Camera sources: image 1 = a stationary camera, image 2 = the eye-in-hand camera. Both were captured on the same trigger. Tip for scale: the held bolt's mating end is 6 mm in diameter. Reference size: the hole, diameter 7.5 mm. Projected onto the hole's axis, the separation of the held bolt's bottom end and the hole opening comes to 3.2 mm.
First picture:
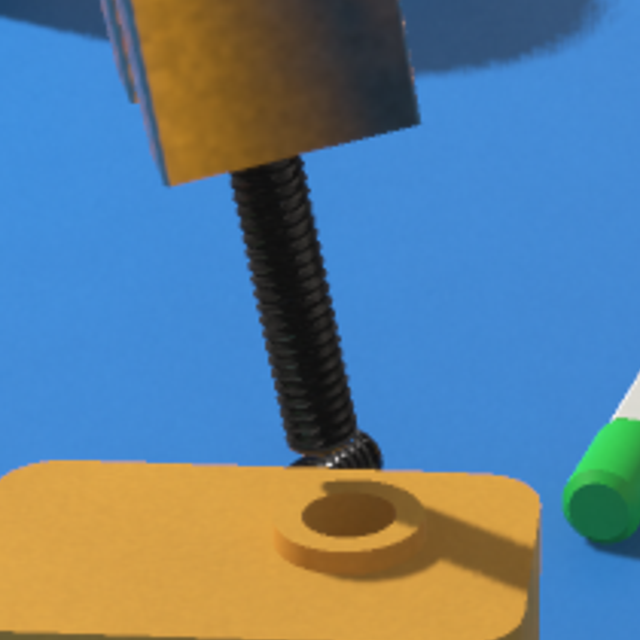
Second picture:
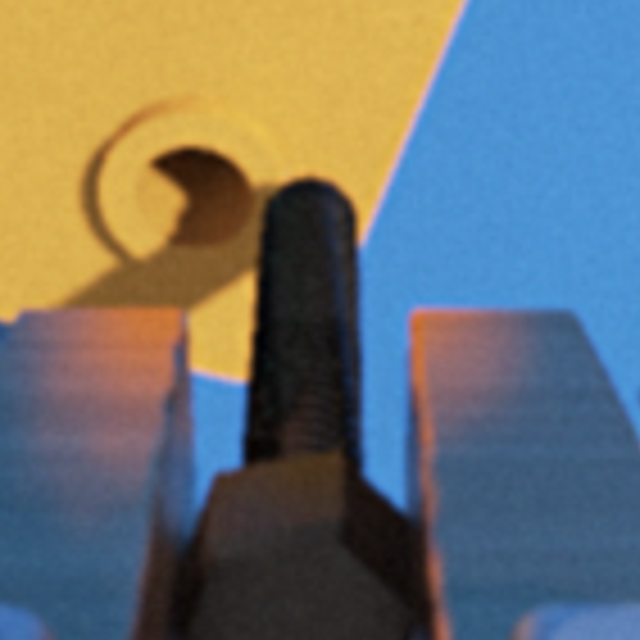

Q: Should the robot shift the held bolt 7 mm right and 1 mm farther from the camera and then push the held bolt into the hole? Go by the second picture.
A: Not yet. That move goes the wrong way. Tilt the held bolt's rear end 9° farther from the camera, pivoting on its tip. Move the held bolt 7 mm left and 1 mm farther from the camera. Then slide it straight in.
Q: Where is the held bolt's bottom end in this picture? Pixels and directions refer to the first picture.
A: (323, 438)
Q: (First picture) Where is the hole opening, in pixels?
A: (349, 514)
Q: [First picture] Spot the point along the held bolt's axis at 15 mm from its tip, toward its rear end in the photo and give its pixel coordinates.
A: (288, 273)
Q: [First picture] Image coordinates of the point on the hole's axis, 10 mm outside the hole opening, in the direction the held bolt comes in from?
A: (346, 400)
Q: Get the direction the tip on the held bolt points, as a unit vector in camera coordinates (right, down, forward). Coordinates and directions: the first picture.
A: [0.13, 0.89, 0.43]
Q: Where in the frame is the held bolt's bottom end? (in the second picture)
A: (309, 218)
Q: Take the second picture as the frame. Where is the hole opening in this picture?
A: (194, 198)
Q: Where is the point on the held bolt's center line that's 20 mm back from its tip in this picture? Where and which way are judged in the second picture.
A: (305, 374)
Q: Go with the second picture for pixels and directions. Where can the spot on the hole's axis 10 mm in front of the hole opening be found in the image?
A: (185, 290)
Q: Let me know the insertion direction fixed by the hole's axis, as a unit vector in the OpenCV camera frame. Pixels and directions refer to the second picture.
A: [-0.02, -0.67, 0.74]
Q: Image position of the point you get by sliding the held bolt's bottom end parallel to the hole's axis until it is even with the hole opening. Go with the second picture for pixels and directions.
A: (309, 190)
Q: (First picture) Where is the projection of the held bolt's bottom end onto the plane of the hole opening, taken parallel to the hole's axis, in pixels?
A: (324, 474)
